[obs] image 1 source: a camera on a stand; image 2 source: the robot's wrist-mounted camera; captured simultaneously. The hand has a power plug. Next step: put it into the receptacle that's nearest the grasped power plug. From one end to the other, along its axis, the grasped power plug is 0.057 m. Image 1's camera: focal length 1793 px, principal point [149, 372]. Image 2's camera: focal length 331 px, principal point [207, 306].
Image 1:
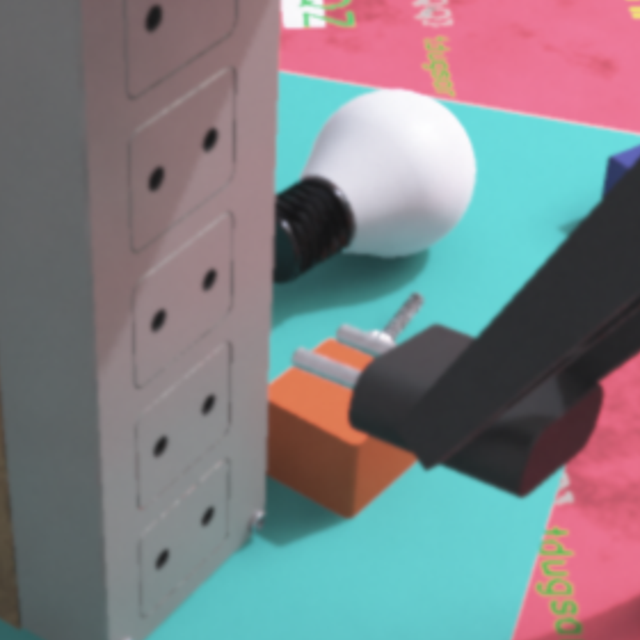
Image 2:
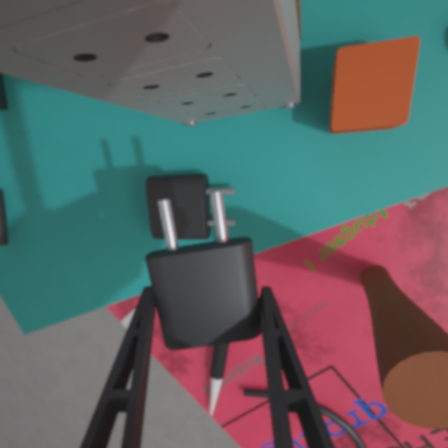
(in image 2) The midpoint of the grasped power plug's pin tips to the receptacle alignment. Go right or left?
Right

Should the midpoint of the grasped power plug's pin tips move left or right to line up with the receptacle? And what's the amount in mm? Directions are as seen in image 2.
1 mm right

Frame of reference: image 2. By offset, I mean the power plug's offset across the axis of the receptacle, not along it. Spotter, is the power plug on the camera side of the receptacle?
Yes

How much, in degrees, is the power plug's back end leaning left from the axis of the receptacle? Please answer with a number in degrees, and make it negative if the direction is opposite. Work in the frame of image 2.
-2

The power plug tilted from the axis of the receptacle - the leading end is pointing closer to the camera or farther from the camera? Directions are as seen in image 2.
Farther

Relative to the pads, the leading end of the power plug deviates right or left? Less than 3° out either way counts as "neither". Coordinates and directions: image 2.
Left

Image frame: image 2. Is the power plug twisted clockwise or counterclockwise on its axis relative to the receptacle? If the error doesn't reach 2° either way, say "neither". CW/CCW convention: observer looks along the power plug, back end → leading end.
Clockwise
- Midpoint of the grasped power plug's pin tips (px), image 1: [318, 344]
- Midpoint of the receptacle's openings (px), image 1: [184, 300]
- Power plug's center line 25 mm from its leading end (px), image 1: [421, 385]
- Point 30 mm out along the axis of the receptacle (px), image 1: [295, 349]
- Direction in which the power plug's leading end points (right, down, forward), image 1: [-0.82, -0.34, 0.47]
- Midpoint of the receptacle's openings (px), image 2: [177, 81]
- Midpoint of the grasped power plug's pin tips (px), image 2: [189, 195]
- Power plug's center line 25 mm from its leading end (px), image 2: [200, 263]
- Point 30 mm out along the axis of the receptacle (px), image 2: [190, 178]
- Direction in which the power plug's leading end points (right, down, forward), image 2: [-0.16, -0.93, -0.34]
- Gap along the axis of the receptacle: 35 mm
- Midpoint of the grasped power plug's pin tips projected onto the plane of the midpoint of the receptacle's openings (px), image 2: [173, 78]
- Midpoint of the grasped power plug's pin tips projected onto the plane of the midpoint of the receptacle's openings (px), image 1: [184, 286]
